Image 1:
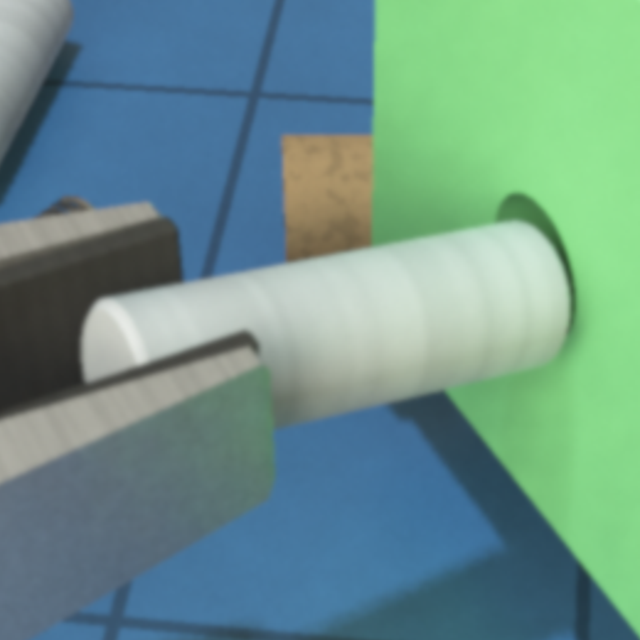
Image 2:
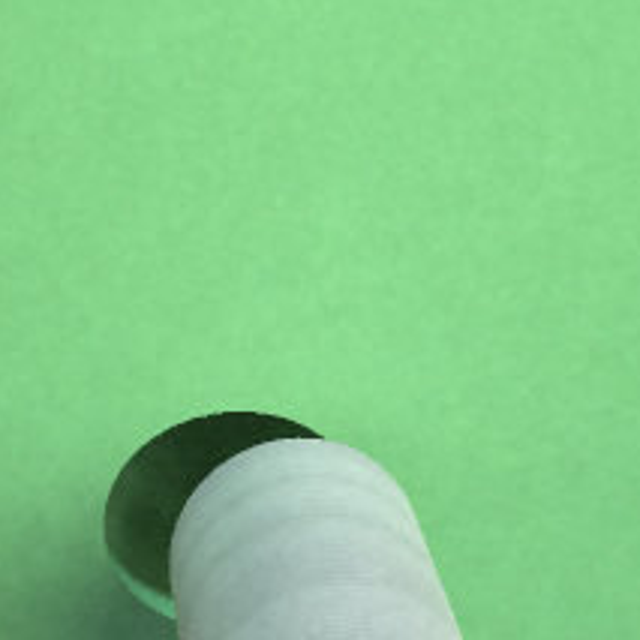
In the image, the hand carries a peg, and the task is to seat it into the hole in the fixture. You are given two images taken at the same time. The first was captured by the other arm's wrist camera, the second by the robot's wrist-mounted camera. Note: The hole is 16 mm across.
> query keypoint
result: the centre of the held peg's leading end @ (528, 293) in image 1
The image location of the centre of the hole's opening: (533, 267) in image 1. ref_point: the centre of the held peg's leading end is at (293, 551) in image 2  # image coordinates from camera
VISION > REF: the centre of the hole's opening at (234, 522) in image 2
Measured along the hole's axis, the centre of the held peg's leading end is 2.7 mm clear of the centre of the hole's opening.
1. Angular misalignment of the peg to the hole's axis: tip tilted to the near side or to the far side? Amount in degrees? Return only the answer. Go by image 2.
far side, 10°
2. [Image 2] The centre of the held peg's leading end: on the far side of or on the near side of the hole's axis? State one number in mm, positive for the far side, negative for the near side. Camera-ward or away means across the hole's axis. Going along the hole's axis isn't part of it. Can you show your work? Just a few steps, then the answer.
Image 2: tip at (293, 551), hole at (234, 522)
Image 1: tip at (528, 293), hole at (533, 267)
Let g be the gap along the axis, d the offset away from image 2's camera, and s the offset to the right in image 2
s ≈ 3.4 mm
In image 2 it looks 1.9 mm out along the axis: 0.62 g + 0.78 d - 0.02 s = 1.9
In image 1 it looks 1.3 mm out along the axis: 0.9 g + 0.27 d - 0.35 s = 1.3
Solving: g = 2.6 mm, d = 0.4 mm
So: 0.4
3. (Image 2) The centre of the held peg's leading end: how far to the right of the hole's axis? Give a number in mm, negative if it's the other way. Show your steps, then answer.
Tip at (293, 551), hole at (234, 522)
Gap along the axis ≈ 2.7 mm
Pushed straight in, it lands at (290, 521)
Its miss has a component of 55.1 px right
Scale that way ≈ 16.42 px/mm
Offset = 55.1 / 16.42 = 3.4 mm
So: 3.4
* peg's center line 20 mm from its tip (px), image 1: (361, 329)
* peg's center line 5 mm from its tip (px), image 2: (305, 594)
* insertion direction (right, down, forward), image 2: [-0.05, -0.33, 0.94]
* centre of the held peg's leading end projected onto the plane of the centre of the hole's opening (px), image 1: (551, 285)
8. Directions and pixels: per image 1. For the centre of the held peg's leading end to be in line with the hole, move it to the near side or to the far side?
far side
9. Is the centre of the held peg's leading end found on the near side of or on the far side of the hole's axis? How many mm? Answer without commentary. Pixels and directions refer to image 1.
near side, 2.4 mm
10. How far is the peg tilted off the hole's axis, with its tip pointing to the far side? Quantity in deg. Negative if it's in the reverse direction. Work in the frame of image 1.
10
